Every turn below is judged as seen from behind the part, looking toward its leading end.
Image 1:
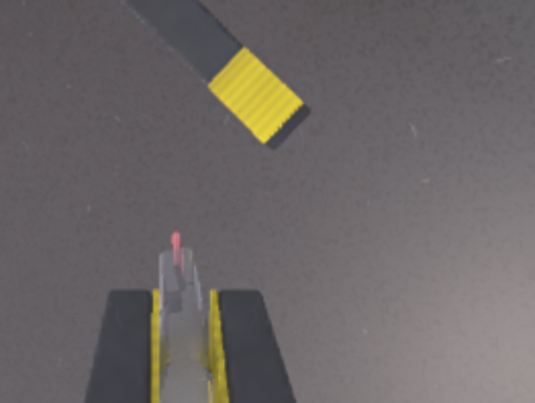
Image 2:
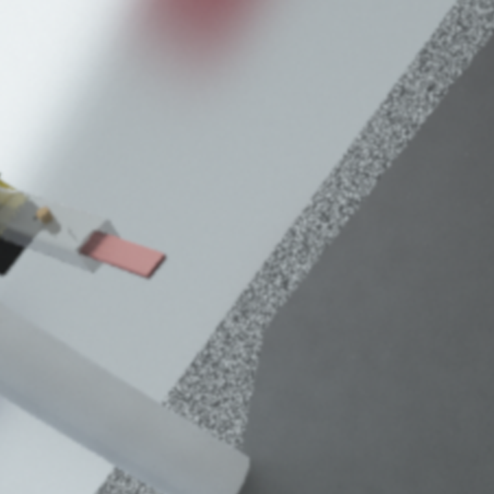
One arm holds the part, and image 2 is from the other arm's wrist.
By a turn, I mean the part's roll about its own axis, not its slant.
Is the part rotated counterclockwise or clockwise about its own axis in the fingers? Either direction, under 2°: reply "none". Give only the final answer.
Counterclockwise
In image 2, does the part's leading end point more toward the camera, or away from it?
Toward
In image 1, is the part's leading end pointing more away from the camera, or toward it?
Away
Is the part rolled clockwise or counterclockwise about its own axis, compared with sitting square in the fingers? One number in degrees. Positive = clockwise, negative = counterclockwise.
-12
